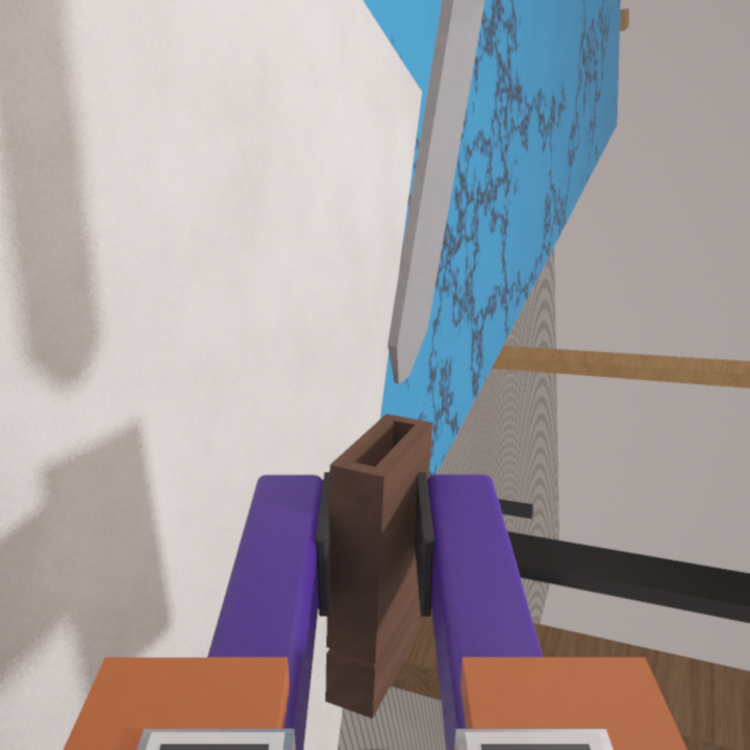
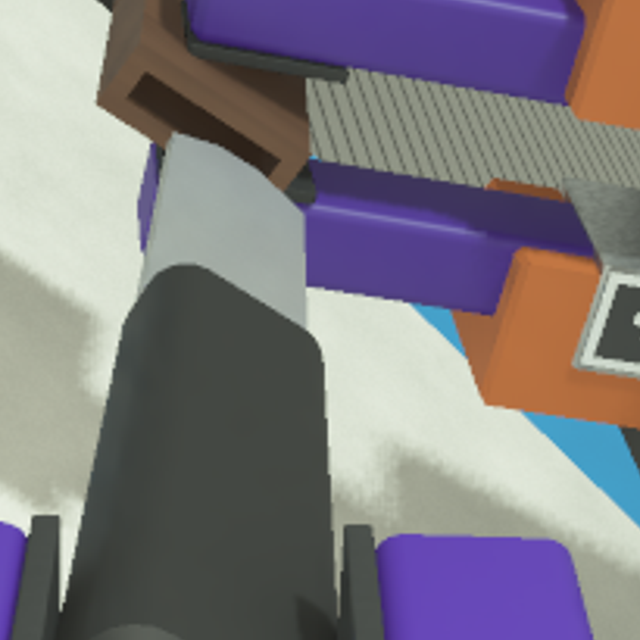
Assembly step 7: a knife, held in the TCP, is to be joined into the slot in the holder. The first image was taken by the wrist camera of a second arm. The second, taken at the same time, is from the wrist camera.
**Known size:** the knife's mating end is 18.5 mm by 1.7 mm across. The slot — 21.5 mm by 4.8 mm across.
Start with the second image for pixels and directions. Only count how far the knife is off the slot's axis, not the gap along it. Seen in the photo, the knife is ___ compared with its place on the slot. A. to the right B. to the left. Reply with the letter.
A

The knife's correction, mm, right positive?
-4 mm

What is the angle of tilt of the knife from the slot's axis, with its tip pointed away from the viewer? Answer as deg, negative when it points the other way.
+6.7

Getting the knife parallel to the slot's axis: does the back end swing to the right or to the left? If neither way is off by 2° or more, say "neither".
neither

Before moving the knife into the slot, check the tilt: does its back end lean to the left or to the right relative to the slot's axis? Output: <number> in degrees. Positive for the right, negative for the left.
-1.2

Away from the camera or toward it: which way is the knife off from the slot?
toward

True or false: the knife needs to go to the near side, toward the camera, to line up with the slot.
False

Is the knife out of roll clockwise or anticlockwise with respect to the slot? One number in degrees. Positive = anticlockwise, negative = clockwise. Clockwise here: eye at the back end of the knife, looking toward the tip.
+2.3
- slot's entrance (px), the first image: (385,441)
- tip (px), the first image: (401,379)
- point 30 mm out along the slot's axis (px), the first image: (392,287)
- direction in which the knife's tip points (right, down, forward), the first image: [-0.15, 0.95, 0.28]
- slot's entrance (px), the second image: (203,129)
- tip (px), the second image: (237,161)
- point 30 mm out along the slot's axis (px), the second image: (199,222)
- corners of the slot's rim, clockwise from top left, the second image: (145,70), (281,159), (260,187), (125,99)
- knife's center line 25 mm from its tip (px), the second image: (232,220)
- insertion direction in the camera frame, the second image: [0.00, -0.39, 0.92]
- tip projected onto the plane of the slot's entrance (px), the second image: (237,120)
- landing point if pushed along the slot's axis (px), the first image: (397,451)
